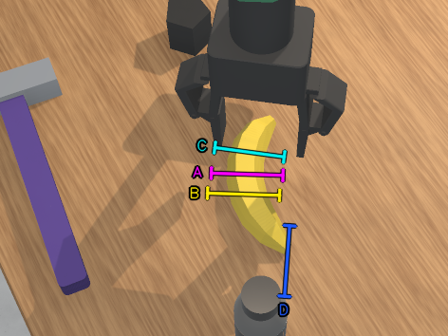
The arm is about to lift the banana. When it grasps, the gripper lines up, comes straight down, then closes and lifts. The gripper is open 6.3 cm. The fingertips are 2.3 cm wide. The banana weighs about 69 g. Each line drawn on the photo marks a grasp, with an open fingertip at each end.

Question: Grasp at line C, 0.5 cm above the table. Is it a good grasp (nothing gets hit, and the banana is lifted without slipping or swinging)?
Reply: Yes.
